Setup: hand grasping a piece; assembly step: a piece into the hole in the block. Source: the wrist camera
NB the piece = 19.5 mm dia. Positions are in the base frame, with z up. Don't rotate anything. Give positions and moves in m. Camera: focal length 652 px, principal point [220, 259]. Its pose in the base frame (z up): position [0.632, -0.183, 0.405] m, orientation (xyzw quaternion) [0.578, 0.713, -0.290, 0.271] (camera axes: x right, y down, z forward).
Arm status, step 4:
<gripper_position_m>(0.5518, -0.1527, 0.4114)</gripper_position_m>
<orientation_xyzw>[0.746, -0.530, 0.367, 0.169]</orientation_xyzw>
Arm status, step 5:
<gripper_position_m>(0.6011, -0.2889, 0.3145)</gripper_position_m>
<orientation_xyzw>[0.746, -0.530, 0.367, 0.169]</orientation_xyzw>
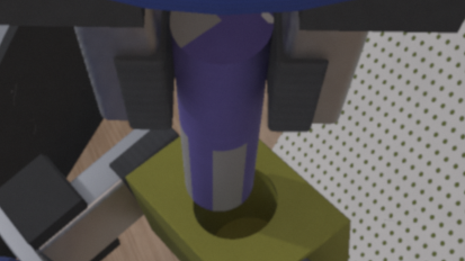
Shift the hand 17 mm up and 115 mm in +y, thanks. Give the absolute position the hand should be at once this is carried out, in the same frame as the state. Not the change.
(0.6011, -0.1739, 0.3315)
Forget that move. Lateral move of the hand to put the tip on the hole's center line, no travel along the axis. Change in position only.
(0.0025, 0.0047, -0.0014)
